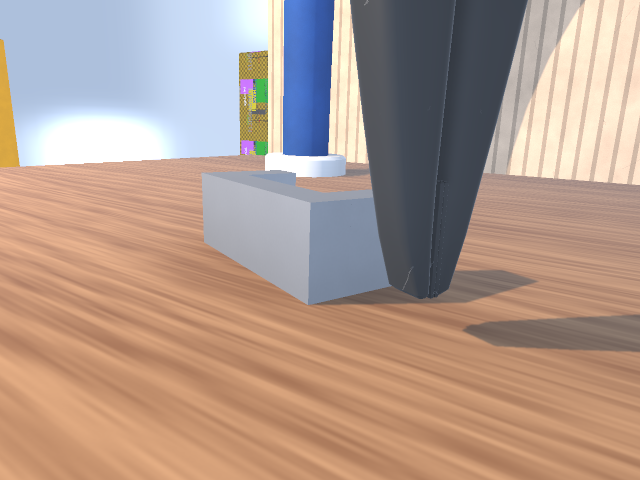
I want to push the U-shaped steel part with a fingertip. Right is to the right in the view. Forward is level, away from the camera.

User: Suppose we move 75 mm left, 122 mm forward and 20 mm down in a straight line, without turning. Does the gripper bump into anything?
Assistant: Yes
